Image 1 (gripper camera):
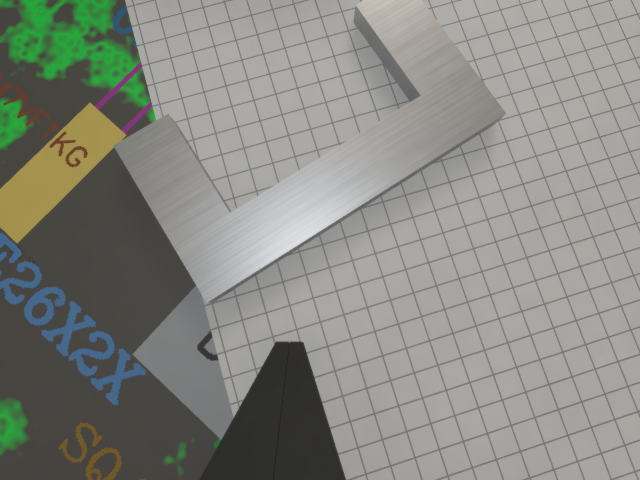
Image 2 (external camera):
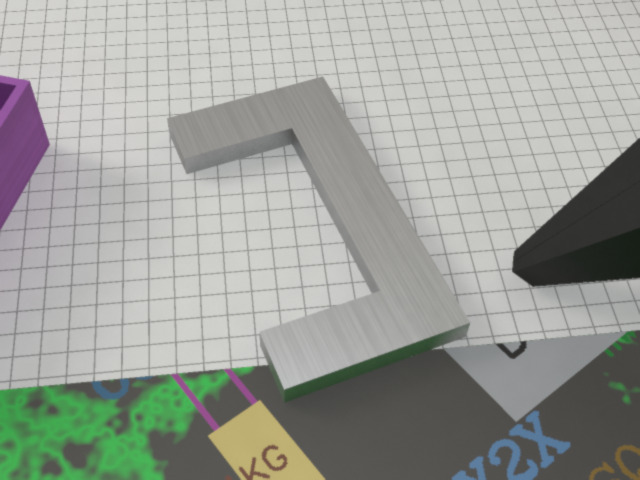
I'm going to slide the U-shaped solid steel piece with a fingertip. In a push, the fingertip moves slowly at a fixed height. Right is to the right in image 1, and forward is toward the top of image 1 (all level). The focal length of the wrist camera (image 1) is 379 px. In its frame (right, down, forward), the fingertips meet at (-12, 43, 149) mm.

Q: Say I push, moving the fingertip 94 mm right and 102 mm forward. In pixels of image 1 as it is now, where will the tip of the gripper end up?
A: (510, 107)

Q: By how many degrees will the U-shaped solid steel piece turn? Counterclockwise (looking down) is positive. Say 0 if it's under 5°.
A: 0
